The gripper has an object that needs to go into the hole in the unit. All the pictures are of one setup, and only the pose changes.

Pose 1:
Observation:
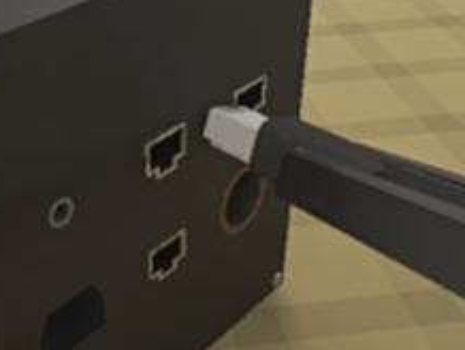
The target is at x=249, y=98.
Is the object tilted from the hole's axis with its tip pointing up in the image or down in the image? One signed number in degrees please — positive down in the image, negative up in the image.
-4

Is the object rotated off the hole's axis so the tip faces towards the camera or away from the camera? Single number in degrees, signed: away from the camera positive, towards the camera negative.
+6

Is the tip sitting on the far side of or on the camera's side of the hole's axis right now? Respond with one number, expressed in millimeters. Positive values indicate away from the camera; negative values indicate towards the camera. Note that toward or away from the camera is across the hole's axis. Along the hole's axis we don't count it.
-12
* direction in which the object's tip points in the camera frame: [-0.66, -0.43, 0.62]

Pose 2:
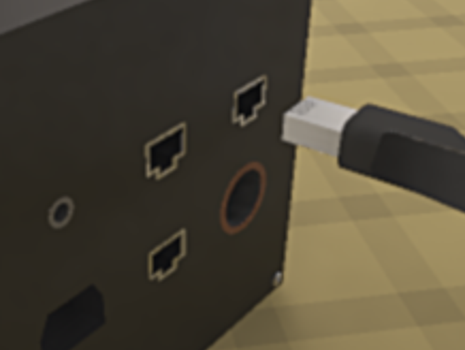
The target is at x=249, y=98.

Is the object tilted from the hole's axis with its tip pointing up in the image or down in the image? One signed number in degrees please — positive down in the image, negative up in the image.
+2

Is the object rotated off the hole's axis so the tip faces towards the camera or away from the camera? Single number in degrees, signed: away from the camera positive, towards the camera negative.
-3

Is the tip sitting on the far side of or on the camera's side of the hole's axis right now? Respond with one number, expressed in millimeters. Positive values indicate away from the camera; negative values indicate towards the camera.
+4
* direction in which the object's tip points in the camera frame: [-0.78, -0.35, 0.52]

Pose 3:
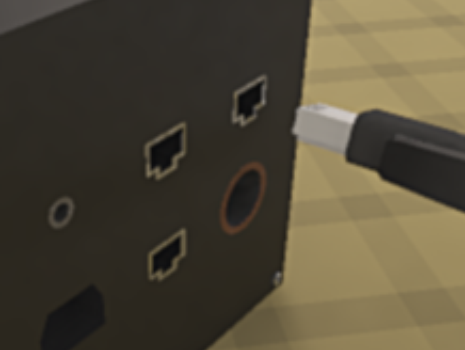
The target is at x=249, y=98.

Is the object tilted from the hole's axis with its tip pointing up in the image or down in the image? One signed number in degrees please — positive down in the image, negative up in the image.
+1

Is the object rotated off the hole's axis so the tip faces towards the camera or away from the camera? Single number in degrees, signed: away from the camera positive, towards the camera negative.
-2

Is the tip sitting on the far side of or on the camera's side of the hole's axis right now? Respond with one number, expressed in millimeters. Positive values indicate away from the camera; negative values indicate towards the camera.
+14
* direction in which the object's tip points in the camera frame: [-0.77, -0.35, 0.53]

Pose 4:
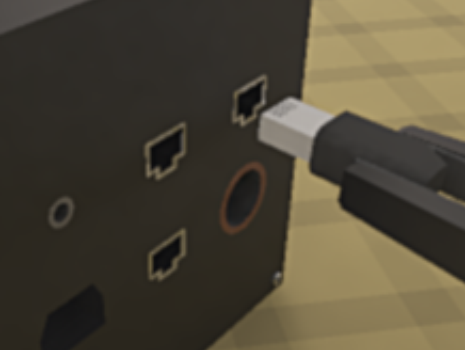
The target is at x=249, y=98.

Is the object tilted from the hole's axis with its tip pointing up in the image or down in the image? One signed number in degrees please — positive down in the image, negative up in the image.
-4

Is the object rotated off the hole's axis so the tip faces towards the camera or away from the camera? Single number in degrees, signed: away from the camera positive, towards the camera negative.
-1

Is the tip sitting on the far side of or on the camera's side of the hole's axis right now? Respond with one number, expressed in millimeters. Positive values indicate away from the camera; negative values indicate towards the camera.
-1
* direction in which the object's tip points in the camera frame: [-0.73, -0.44, 0.53]

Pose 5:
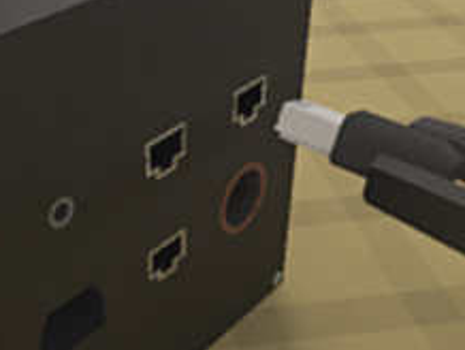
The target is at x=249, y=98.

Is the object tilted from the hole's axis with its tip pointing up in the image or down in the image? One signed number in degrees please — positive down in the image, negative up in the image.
-2

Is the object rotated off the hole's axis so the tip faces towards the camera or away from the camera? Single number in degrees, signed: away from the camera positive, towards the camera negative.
-6

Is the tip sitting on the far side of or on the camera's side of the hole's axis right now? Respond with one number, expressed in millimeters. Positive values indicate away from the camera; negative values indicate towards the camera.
+4
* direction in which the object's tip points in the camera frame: [-0.79, -0.41, 0.45]

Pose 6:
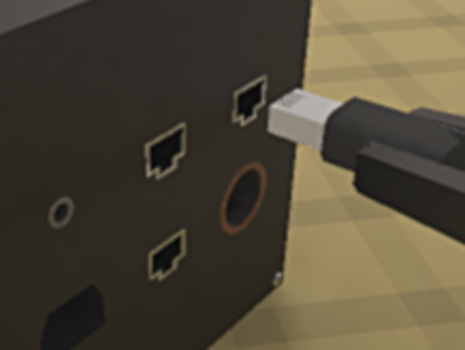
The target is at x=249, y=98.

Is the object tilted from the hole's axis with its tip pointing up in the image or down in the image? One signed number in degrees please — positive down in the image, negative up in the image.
0

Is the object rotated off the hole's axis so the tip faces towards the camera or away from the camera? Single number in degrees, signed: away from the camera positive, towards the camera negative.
0

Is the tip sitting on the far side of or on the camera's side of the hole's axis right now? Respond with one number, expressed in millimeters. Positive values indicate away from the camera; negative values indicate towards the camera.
0
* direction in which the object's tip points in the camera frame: [-0.75, -0.37, 0.55]
